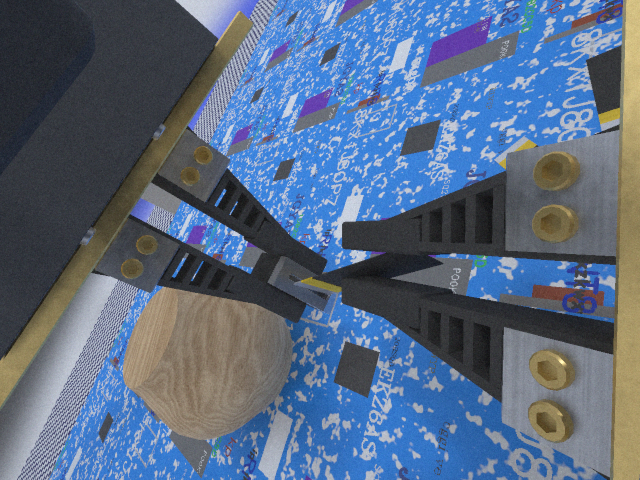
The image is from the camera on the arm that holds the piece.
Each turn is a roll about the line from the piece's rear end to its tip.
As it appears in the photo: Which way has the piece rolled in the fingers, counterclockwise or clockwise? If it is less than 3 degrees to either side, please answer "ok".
clockwise
